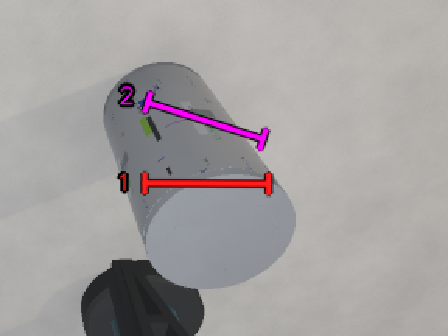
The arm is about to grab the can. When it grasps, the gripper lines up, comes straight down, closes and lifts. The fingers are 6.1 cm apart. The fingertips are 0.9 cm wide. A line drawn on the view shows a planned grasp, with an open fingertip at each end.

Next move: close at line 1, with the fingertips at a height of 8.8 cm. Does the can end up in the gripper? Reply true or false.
false
